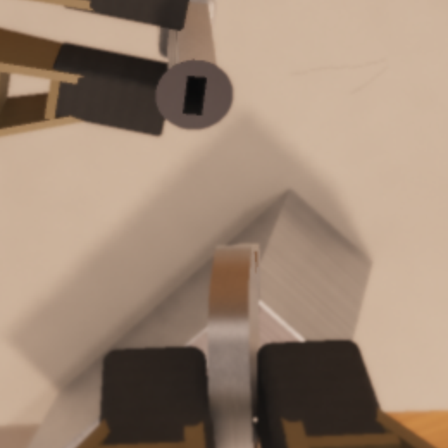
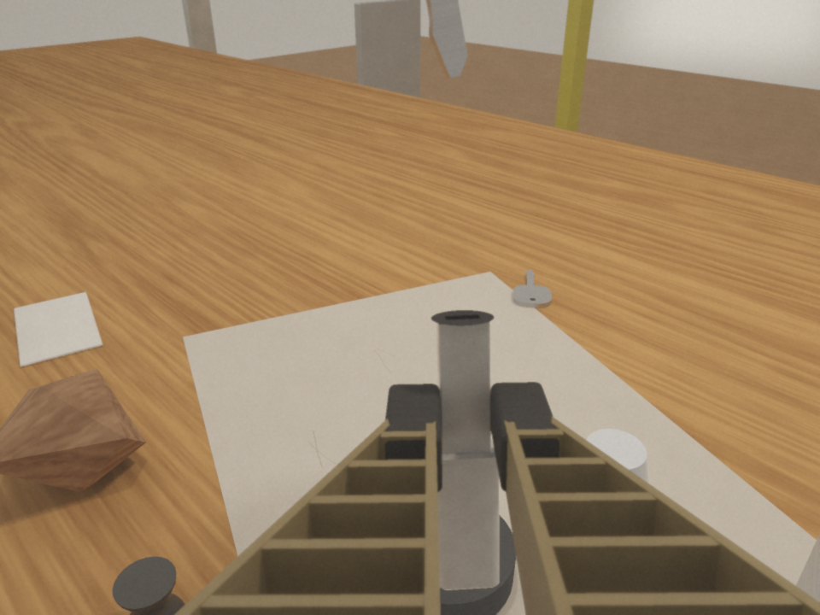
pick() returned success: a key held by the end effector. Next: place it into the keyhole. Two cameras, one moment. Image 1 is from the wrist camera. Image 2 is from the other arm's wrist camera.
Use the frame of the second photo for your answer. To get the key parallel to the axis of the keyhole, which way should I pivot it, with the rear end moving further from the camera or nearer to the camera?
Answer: Further
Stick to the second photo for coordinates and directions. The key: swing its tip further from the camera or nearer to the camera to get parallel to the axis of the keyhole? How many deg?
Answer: Nearer, 9°
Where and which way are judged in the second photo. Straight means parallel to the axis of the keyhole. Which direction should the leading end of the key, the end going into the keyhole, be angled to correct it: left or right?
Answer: left
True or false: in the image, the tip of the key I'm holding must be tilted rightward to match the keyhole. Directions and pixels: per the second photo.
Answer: False
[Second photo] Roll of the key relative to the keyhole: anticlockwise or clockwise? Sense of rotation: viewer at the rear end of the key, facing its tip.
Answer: Anticlockwise
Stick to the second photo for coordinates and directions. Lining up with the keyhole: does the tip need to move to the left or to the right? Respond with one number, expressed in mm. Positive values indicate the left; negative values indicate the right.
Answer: -0.9
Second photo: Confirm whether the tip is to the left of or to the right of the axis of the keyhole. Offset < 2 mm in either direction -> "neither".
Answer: neither
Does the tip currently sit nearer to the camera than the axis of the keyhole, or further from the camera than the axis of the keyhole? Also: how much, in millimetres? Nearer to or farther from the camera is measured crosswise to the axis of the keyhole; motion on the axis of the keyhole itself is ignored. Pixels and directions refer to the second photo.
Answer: Further, 4.7 mm
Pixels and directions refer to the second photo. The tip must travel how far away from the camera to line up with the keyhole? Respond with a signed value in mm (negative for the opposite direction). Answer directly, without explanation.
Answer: -4.7
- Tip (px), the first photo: (249, 250)
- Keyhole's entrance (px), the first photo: (194, 95)
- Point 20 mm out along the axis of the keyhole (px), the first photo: (201, 157)
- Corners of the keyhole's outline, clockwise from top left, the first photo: (187, 75), (207, 77), (202, 115), (182, 113)
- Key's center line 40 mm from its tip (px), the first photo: (238, 400)
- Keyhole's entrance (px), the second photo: (462, 317)
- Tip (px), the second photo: (453, 77)
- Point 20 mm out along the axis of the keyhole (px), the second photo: (460, 212)
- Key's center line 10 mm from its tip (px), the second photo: (442, 18)
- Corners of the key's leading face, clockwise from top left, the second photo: (446, 78), (455, 76), (459, 75), (450, 78)
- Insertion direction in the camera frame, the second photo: [0.04, 0.97, 0.23]
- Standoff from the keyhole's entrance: 44.1 mm
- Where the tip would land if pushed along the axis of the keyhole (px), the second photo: (457, 311)
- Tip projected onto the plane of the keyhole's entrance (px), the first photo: (225, 96)
